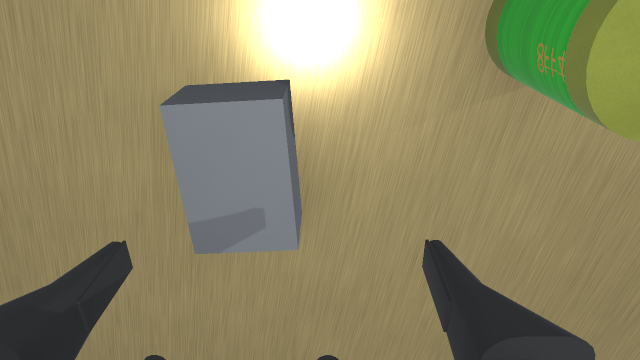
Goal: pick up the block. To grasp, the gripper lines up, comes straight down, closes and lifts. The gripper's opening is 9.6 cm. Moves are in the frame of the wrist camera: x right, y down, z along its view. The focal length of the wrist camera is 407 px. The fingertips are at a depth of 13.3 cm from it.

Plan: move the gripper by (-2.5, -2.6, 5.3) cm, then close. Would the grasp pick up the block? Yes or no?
No

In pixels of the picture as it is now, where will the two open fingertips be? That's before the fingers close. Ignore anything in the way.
(128, 176) and (338, 174)

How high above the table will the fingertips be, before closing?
3.9 cm

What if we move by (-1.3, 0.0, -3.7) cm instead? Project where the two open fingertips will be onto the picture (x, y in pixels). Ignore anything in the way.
(0, 282) and (407, 281)

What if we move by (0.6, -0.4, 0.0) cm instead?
(147, 241) and (441, 239)

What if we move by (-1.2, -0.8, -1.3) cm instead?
(68, 236) and (393, 234)

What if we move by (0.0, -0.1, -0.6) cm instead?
(120, 255) and (428, 254)

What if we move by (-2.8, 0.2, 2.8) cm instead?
(91, 247) and (333, 246)

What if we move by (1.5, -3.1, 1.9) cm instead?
(193, 162) and (451, 160)
